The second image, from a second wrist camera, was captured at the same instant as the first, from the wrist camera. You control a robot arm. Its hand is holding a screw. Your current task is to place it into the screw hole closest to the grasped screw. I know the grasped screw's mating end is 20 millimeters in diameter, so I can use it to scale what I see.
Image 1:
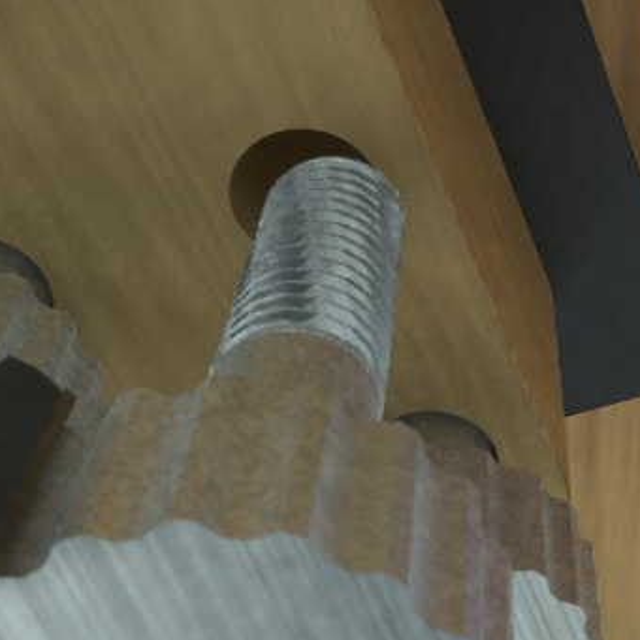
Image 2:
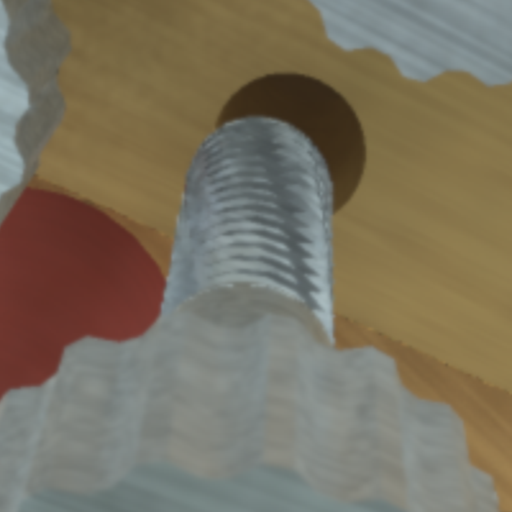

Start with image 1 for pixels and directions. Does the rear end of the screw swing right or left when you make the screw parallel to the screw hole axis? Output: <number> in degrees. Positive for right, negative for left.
+2.0

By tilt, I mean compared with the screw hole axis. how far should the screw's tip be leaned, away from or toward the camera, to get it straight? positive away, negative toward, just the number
-4.2°

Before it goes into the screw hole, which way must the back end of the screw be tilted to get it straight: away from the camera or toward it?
The back end must be tilted 4.2° away from the camera.

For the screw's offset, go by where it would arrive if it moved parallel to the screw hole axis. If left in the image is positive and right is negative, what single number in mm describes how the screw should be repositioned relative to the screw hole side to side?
+4.7 mm

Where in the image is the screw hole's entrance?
(305, 196)

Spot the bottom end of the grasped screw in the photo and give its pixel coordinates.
(335, 218)

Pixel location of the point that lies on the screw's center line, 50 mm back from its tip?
(290, 421)

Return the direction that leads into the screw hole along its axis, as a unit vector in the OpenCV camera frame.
[0.00, -0.48, 0.88]

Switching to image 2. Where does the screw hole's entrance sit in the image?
(288, 152)

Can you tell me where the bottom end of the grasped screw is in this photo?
(258, 185)

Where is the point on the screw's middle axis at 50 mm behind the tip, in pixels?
(243, 379)

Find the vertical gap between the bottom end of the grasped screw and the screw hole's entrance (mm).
4.9 mm

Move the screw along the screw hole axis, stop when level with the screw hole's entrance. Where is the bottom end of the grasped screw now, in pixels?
(262, 172)

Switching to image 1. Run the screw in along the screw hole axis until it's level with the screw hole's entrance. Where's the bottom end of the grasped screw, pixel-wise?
(338, 200)
